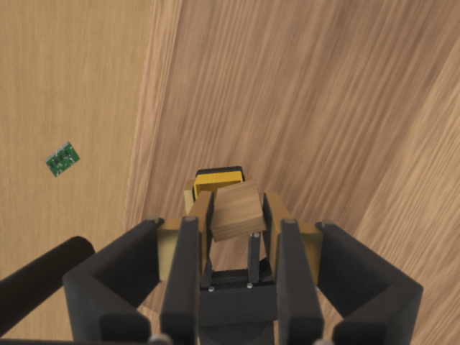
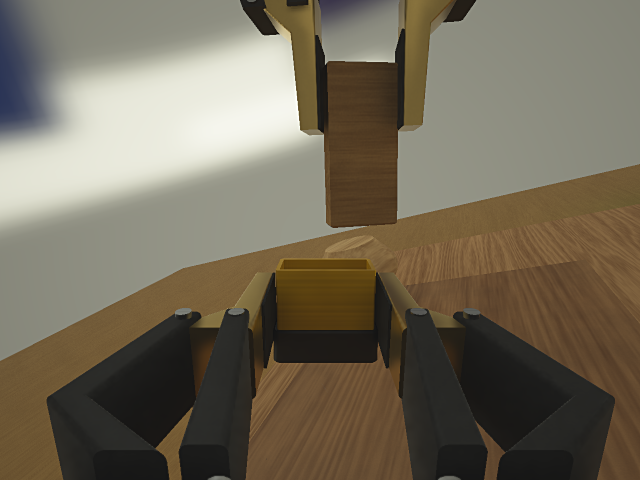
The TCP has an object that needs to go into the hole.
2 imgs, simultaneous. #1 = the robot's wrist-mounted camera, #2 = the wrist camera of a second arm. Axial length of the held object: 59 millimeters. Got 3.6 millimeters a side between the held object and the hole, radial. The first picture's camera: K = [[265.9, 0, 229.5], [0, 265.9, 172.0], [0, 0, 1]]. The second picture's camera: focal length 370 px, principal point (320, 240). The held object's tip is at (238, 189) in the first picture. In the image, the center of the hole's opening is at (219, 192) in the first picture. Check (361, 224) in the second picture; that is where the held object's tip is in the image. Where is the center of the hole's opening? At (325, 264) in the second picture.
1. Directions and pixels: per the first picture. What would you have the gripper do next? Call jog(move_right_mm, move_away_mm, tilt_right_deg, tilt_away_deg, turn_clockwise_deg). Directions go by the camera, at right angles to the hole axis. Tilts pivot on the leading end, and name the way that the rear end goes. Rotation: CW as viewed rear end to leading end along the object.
jog(-13.5, 7.5, 2, -1, 11)

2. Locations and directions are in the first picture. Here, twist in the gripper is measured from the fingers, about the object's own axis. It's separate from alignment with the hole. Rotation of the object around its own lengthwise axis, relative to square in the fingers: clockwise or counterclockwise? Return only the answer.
Counterclockwise
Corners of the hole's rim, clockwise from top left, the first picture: (195, 184), (240, 180), (242, 200), (198, 204)
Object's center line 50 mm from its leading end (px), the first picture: (238, 221)
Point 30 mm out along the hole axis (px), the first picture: (217, 207)
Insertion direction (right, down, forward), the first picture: [0.00, -0.25, 0.97]
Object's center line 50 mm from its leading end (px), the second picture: (360, 91)
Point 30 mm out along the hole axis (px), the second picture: (325, 185)
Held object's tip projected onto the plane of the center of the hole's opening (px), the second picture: (360, 260)
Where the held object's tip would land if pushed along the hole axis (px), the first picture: (237, 183)

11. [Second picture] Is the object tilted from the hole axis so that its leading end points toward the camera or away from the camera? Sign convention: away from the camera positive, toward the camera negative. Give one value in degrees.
1

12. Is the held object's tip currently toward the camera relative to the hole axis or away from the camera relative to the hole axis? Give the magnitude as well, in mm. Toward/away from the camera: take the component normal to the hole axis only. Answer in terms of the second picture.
Away, 7 mm

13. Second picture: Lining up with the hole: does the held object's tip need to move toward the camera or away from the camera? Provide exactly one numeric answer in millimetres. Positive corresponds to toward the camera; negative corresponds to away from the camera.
7
